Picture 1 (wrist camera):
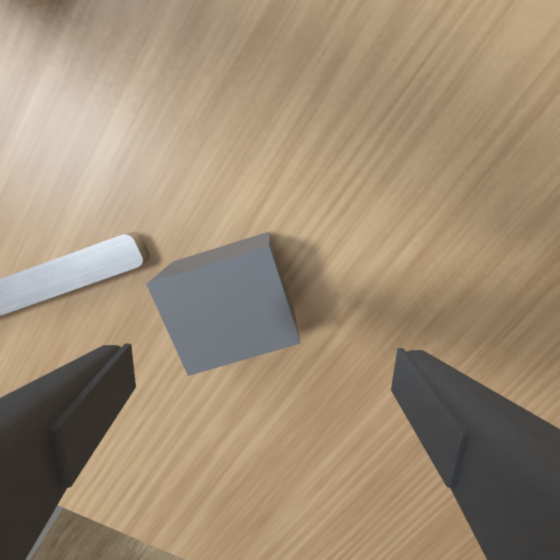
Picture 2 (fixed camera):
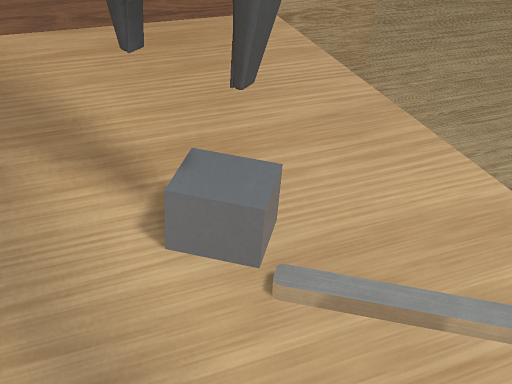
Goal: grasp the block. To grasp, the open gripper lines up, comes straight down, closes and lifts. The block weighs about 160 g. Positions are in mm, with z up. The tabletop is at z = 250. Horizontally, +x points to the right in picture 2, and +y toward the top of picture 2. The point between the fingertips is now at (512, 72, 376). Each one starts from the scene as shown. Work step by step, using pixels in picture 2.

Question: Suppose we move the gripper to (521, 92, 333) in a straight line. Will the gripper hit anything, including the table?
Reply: Path of the gripper's tip: (184, 66) to (201, 117)
Height above the table: 126 mm to 83 mm
Nothing is in the way.
Answer: No

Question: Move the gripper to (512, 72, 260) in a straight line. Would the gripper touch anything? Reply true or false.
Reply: Path of the gripper's tip: (184, 66) to (183, 223)
Height above the table: 126 mm to 10 mm
After 79 mm, a finger hits the block at (237, 193).
Answer: true
